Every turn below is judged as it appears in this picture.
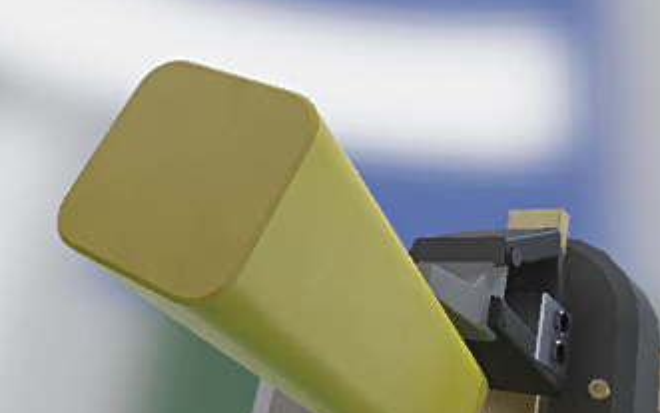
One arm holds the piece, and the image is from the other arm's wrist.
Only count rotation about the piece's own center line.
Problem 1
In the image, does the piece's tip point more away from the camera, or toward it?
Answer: toward
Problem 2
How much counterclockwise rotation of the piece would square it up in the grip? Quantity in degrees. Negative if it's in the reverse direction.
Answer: 14
